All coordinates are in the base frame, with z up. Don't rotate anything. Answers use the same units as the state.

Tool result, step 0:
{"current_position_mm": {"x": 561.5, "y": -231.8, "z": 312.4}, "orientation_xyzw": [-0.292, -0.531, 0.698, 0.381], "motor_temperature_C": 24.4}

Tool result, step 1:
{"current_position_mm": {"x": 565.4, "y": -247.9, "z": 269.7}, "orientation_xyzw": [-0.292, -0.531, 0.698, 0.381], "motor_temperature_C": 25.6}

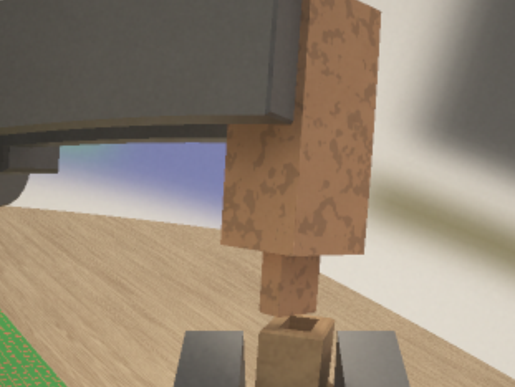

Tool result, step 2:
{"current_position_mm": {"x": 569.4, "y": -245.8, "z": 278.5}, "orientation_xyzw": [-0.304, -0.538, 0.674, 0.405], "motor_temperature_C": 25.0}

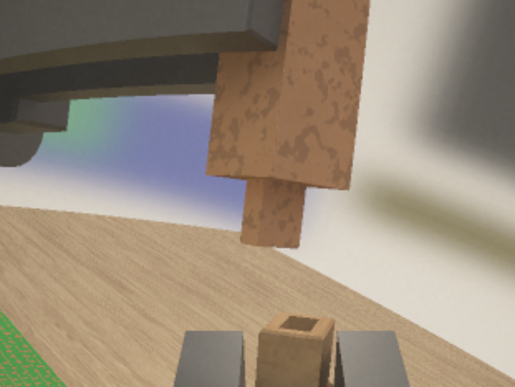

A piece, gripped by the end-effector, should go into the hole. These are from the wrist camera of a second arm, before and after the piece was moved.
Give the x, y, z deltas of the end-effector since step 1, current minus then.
{"x": 4.0, "y": 2.1, "z": 8.8}
